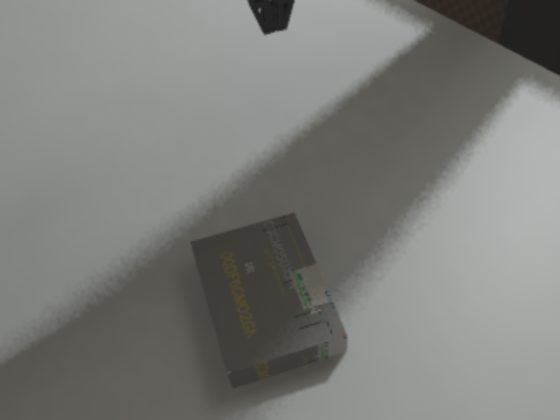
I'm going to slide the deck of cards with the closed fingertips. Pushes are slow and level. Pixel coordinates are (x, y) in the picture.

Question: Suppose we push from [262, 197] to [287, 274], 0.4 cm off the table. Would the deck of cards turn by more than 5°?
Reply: Yes

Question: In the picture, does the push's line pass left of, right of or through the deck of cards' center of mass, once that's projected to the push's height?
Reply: Right of it

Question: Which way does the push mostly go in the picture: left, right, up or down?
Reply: down
